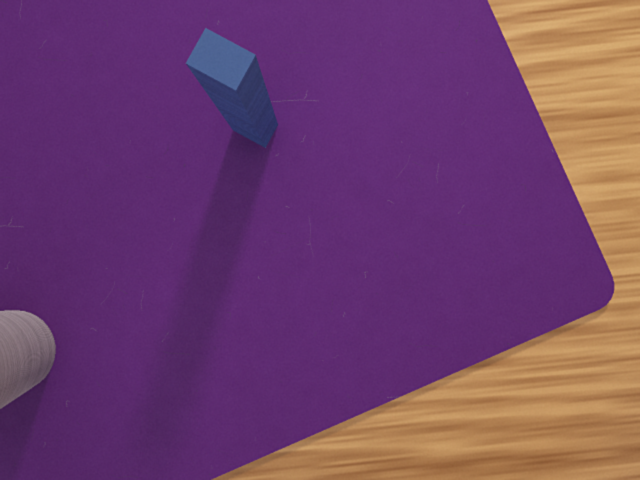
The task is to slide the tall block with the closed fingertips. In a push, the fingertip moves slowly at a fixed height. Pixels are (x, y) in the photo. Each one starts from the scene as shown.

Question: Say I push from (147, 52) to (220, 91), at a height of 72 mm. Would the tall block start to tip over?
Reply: Yes.

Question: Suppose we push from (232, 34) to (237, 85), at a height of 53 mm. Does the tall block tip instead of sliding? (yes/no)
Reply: yes
